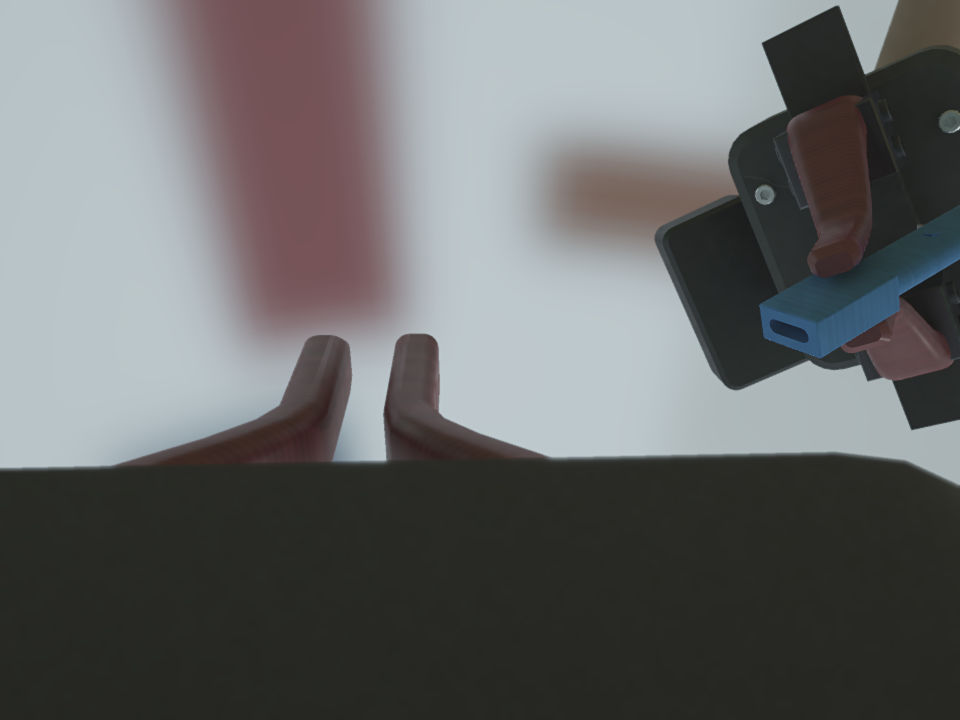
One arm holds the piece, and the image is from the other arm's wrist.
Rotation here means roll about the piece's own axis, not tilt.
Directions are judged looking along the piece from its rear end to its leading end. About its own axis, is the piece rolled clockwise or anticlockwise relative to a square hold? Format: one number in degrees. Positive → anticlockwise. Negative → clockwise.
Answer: 20
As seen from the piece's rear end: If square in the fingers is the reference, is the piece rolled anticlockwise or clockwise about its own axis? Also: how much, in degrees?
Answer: Anticlockwise, 20°
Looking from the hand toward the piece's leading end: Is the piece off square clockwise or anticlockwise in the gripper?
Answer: Anticlockwise
